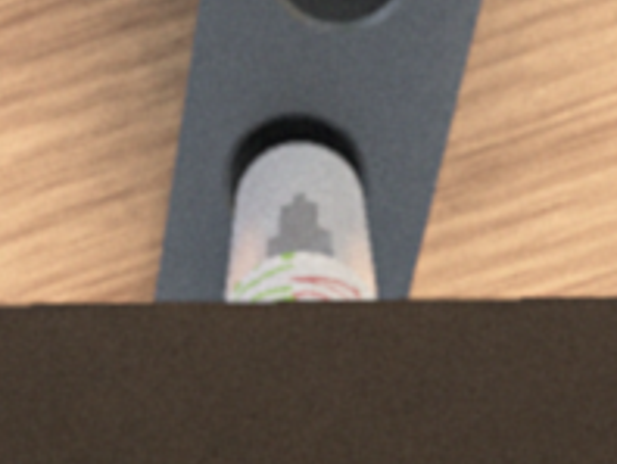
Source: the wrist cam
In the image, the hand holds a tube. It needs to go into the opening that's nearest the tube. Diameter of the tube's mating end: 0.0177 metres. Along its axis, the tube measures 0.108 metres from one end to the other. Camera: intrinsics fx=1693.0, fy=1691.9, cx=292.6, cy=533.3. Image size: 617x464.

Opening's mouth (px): (295, 183)
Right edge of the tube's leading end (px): (356, 206)
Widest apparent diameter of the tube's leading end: 113 px
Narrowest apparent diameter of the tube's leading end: 110 px
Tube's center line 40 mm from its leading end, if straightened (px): (297, 336)
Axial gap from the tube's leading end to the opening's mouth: 8.3 mm
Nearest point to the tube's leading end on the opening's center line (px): (294, 206)
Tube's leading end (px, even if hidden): (299, 205)
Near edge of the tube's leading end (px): (300, 149)
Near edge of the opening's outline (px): (296, 118)
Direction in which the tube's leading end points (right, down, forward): [0.00, -0.44, 0.90]

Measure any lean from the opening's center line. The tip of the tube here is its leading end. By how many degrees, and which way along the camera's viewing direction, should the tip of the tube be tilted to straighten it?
8° toward the camera

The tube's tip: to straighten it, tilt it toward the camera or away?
Toward, by 8°.
